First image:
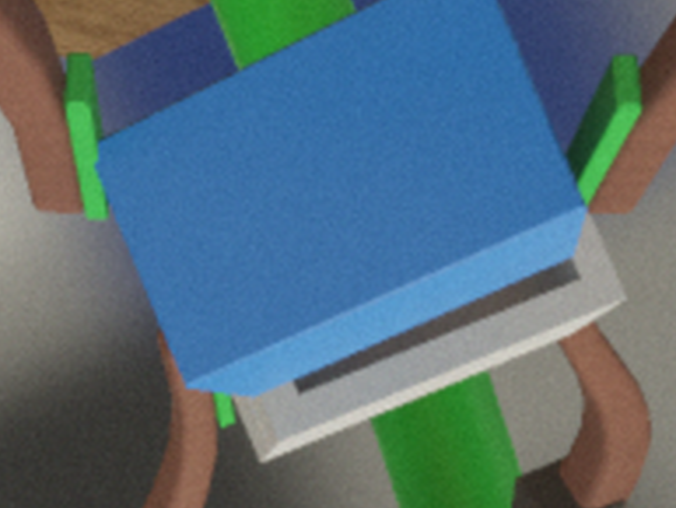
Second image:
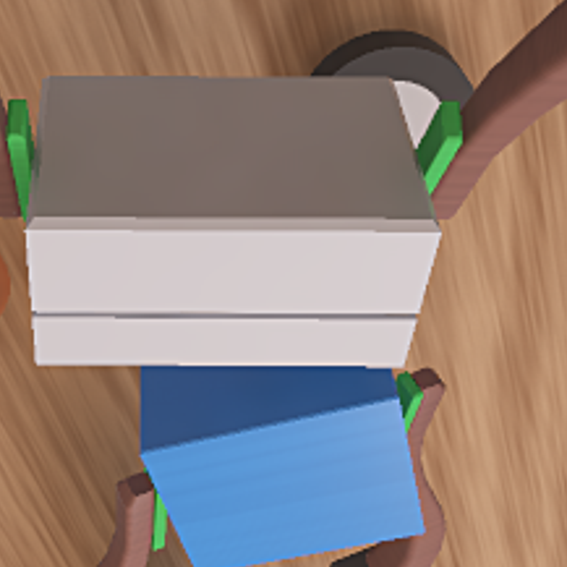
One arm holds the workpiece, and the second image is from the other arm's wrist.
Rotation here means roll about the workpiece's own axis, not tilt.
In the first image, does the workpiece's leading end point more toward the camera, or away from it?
Away
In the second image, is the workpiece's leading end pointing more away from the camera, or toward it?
Toward
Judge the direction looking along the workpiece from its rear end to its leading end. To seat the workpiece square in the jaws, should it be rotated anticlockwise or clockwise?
Clockwise
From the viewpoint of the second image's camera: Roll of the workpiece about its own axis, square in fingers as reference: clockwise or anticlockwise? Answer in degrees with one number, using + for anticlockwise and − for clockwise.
-23
